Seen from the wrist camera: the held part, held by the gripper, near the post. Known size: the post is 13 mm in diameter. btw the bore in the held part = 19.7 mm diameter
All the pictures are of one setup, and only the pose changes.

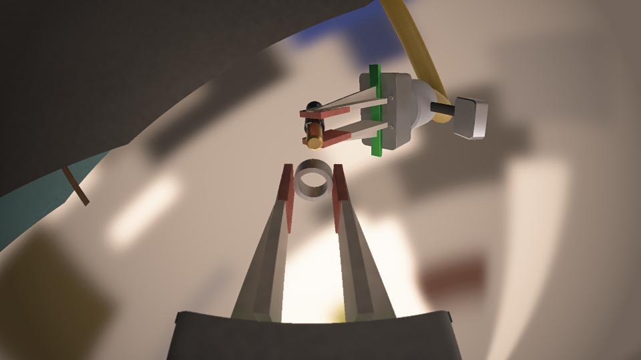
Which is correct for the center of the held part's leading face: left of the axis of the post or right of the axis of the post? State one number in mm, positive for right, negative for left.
0

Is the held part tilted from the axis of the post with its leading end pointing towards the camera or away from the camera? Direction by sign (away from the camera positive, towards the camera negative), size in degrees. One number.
3

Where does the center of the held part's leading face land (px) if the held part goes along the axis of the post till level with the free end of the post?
(314, 159)

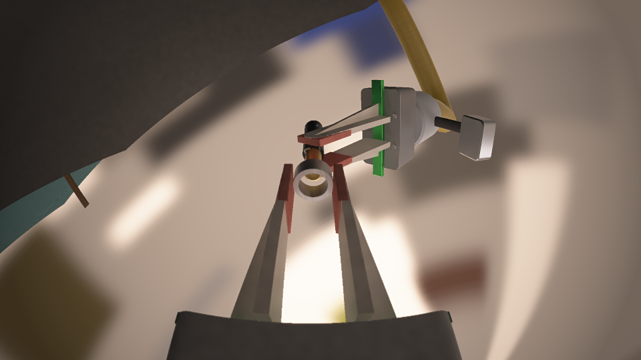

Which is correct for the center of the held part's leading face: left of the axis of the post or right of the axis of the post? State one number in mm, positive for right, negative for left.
0

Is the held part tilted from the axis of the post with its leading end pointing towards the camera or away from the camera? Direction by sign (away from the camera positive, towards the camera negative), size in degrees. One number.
0

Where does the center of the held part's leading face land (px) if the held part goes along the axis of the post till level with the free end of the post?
(313, 174)
